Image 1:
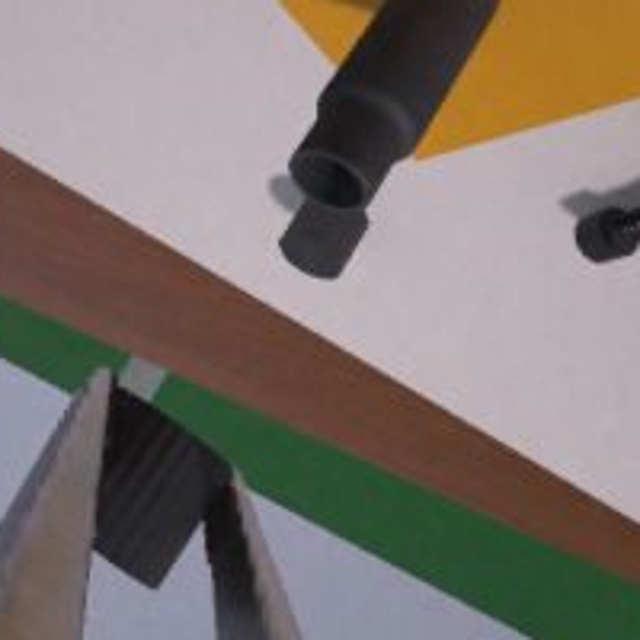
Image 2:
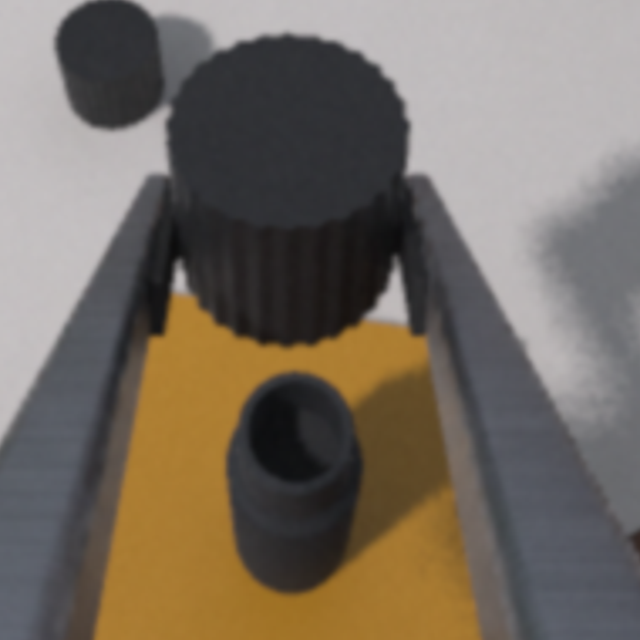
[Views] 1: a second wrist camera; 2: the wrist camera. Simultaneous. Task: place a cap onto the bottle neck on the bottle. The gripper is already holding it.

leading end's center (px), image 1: (174, 428)
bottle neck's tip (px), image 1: (328, 182)
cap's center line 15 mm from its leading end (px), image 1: (117, 511)
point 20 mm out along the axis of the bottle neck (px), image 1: (273, 268)
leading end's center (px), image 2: (287, 246)
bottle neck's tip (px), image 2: (295, 430)
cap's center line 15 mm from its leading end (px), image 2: (287, 158)
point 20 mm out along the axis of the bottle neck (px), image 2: (298, 380)
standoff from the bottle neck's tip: 51.0 mm
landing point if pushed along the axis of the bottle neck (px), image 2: (284, 406)
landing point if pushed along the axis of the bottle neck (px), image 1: (324, 193)
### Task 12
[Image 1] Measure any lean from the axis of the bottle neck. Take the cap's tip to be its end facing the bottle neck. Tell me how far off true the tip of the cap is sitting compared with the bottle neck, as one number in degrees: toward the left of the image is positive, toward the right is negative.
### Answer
-2°
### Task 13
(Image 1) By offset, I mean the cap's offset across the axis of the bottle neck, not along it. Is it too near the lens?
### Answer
No
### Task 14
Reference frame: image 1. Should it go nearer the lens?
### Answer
Yes
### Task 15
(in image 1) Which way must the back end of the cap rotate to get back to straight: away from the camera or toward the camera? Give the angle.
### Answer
Toward the camera, 7°
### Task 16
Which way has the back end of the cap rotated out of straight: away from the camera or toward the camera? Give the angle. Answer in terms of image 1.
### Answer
Away from the camera, 7°
